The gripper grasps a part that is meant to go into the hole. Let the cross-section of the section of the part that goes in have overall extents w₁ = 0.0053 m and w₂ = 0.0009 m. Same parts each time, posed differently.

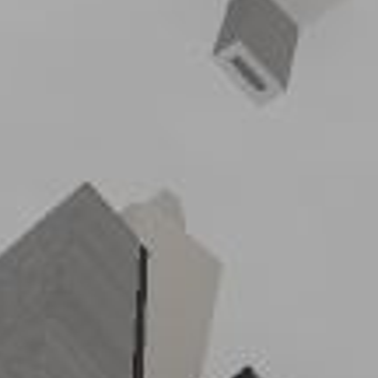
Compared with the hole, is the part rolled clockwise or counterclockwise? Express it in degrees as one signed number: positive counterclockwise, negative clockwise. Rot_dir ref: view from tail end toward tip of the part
+7

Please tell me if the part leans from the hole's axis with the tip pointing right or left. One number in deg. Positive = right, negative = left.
-2

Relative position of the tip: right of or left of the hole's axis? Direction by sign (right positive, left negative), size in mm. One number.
-4.9

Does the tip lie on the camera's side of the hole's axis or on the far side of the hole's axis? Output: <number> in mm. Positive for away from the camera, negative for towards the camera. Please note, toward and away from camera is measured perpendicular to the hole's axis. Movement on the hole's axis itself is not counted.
+1.7
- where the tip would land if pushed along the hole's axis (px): (211,71)

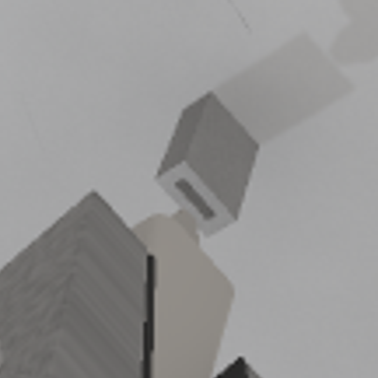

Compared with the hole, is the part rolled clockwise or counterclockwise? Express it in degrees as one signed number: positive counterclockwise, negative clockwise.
0

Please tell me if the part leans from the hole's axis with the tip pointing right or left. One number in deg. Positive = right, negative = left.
0

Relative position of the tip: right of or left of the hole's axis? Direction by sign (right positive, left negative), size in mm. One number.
0.0

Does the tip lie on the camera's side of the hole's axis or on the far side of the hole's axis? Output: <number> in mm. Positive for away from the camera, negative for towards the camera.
0.0
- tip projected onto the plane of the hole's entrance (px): (195,199)

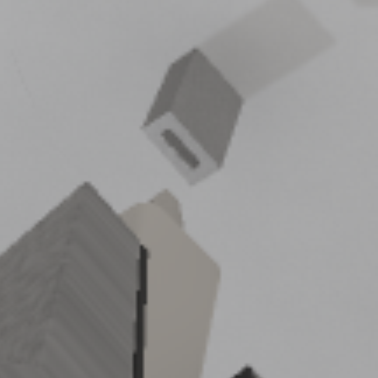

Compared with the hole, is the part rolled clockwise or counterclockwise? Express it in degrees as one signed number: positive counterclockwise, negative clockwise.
0

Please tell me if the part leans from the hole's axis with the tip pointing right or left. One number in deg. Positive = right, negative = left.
-5

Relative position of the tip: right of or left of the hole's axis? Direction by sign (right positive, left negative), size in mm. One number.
+1.0

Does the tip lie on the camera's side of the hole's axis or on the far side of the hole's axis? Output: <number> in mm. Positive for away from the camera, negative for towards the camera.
+0.6
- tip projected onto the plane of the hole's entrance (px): (186,156)

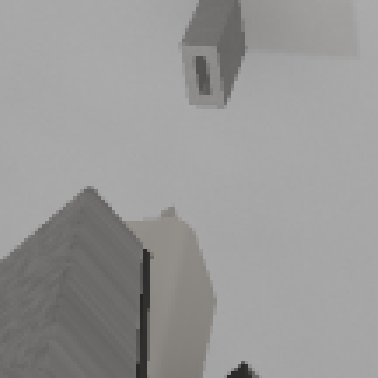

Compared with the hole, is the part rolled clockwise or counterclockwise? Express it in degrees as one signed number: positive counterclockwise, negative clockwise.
+9

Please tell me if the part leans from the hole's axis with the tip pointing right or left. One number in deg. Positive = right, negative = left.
-4

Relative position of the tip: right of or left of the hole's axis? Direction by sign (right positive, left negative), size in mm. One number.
+2.9

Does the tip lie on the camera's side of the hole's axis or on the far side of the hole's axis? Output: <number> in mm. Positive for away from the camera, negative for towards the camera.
+2.7
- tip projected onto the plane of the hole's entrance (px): (216,100)
